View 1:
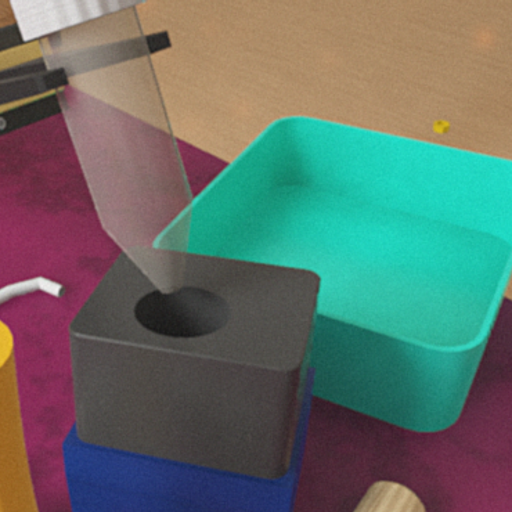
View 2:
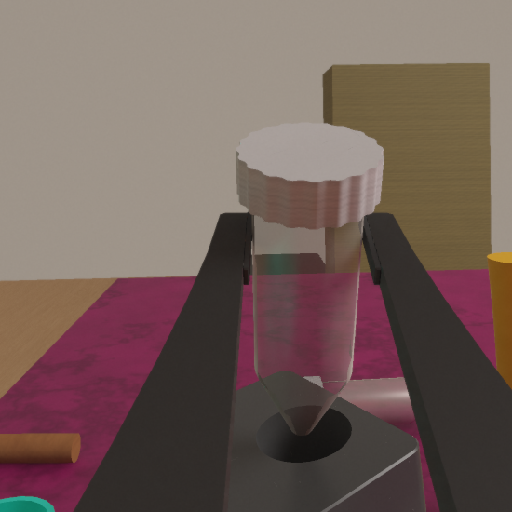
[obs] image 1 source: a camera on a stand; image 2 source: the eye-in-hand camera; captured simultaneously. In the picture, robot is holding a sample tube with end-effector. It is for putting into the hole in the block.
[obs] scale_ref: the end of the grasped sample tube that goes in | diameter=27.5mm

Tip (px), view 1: (172, 288)
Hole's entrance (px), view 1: (182, 310)
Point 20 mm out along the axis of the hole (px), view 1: (183, 252)
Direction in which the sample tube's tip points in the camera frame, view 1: [0.29, 0.88, 0.39]
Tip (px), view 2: (301, 425)
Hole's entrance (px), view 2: (303, 431)
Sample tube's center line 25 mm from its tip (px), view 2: (303, 361)
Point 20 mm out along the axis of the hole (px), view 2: (295, 370)
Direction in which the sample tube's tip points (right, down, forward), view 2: [0.00, 0.91, 0.41]
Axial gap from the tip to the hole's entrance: 5 mm
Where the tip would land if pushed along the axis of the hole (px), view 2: (303, 442)
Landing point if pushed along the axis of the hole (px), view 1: (171, 303)
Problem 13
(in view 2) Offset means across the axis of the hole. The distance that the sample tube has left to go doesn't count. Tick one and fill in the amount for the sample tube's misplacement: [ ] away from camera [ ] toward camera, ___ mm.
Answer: Toward camera, 5 mm
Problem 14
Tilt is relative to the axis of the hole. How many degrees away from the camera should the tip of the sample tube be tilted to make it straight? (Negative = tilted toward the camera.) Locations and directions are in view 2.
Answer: -19°
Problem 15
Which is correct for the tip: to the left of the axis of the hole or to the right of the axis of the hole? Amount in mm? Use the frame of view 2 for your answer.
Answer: 0 mm
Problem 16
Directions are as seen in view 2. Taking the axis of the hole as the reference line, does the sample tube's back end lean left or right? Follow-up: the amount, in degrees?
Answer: 7° right
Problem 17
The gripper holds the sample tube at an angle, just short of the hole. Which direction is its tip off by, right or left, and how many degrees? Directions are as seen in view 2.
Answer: Left, 7 degrees
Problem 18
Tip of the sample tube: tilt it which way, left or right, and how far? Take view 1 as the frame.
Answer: 18° to the left
